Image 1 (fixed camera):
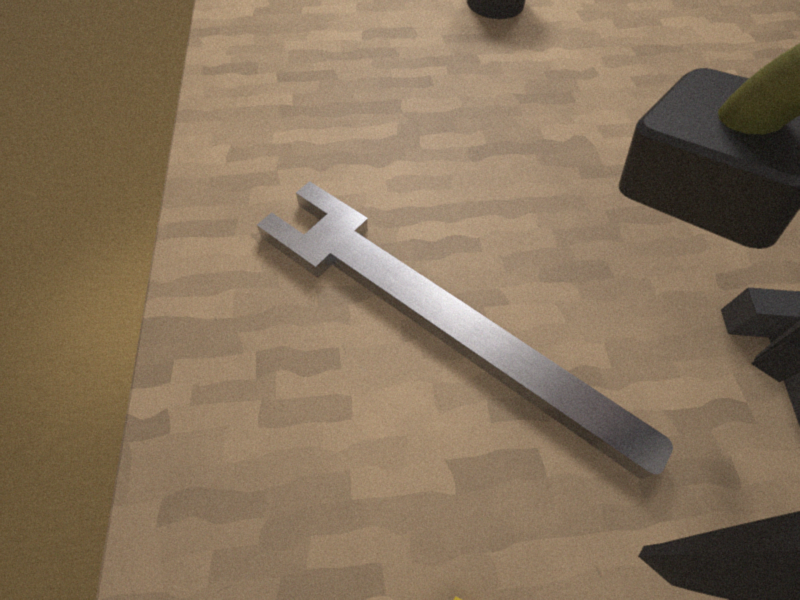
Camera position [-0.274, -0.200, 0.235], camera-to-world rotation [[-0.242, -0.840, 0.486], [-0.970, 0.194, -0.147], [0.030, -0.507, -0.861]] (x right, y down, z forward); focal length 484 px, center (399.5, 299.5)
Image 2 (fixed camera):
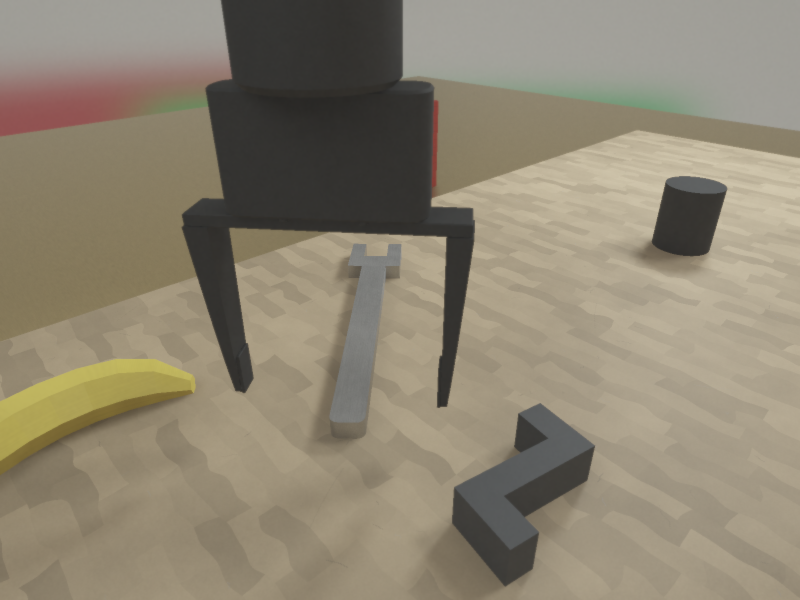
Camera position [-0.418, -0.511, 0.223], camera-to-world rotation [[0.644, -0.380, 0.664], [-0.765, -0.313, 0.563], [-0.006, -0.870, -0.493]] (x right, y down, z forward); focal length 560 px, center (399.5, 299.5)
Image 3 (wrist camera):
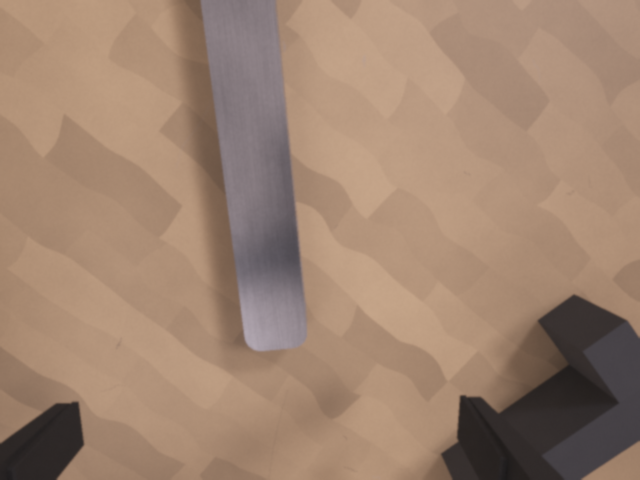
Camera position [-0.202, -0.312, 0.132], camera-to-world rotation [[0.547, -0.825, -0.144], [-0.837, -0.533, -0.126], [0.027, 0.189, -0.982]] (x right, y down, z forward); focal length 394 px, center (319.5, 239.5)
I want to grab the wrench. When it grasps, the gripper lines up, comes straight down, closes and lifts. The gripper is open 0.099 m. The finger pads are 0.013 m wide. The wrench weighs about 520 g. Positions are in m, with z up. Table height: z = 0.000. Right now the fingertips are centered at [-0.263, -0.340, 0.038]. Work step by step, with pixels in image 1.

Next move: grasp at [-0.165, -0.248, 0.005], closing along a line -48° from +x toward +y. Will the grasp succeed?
Open fingertips: [371, 405] and [470, 267]
Their height above the table: 0.005 m
Way in: clear.
The fingers overlap it by 0.007 m from their tips.
Width at the pads: 0.020 m
Once gripped, the pads press on it head-on.
Weight: about 520 g
Center of mass: [431, 307], 0.005 m horizontally from the middle of where it's gripped
The pads can hold that.
Answer: Yes.
